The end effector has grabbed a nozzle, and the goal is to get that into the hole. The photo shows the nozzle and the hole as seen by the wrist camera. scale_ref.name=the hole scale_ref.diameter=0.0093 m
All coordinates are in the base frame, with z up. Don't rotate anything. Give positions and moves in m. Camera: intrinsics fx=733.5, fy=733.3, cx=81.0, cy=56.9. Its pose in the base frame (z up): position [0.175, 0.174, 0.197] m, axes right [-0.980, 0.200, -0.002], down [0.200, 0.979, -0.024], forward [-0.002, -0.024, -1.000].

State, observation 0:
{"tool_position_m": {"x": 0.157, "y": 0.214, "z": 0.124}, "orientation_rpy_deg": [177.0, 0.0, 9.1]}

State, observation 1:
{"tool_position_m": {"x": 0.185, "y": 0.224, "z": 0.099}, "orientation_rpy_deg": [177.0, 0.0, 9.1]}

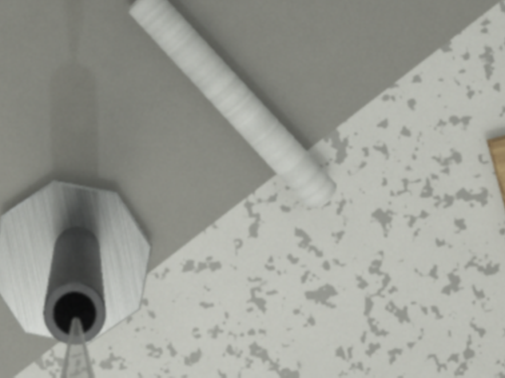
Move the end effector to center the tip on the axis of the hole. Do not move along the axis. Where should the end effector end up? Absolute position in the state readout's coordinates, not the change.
{"x": 0.186, "y": 0.225, "z": 0.099}
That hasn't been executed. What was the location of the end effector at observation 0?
{"x": 0.157, "y": 0.214, "z": 0.124}
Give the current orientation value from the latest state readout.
[177.0, 0.0, 9.1]
